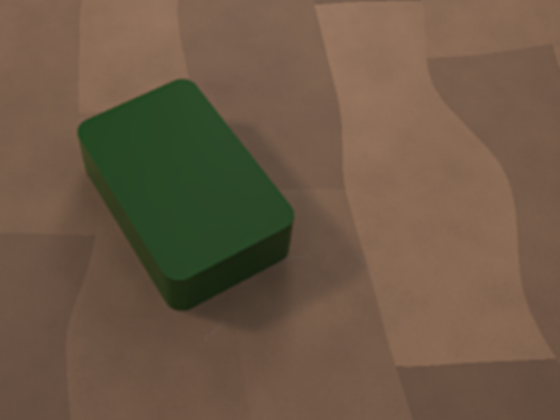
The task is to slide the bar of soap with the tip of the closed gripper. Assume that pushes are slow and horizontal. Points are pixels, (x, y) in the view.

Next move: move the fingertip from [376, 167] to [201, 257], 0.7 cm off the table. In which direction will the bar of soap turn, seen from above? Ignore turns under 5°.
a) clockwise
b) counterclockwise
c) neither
a
